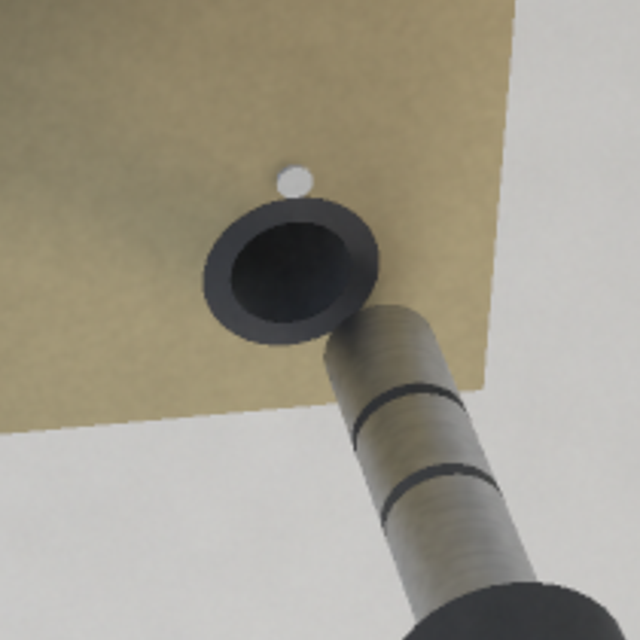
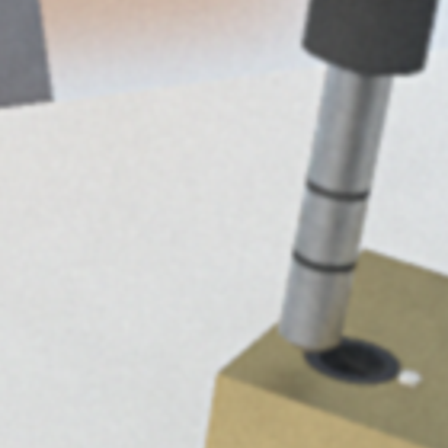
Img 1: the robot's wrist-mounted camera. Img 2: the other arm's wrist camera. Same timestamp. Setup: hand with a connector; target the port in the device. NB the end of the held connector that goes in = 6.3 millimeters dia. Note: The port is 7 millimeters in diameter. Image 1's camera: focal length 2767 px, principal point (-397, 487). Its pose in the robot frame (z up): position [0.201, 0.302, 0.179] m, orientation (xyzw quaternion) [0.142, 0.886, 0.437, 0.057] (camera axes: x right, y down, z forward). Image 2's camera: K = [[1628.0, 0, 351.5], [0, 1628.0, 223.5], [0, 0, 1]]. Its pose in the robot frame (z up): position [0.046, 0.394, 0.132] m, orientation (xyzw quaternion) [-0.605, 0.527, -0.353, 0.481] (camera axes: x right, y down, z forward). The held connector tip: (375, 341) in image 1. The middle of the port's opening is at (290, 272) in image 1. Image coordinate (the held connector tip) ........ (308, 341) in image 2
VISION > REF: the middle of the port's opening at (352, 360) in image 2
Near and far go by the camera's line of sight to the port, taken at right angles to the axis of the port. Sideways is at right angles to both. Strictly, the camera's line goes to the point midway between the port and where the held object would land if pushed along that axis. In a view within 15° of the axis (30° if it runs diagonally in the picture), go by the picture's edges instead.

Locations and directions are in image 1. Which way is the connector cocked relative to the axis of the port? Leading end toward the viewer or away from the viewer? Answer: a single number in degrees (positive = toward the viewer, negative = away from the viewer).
-1

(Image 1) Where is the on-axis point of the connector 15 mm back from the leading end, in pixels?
(435, 494)

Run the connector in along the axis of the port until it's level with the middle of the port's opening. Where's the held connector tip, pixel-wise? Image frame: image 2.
(303, 365)

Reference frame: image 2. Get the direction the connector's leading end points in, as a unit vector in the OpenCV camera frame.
[-0.18, 0.91, 0.38]

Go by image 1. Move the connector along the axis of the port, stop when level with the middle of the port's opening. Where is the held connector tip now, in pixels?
(365, 315)

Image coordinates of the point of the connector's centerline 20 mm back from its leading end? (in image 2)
(344, 154)

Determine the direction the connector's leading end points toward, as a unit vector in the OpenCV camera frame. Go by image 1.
[0.01, -0.59, 0.81]

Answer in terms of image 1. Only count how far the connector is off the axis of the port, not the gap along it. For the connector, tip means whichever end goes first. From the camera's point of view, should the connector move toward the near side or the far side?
Toward the near side.

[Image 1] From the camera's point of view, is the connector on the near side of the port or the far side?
The far side.

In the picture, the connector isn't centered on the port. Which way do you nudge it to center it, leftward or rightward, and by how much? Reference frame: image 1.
Leftward, 3 mm

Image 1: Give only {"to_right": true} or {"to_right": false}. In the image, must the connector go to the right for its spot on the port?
{"to_right": false}

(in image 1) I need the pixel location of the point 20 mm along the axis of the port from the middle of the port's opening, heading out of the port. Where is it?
(362, 477)
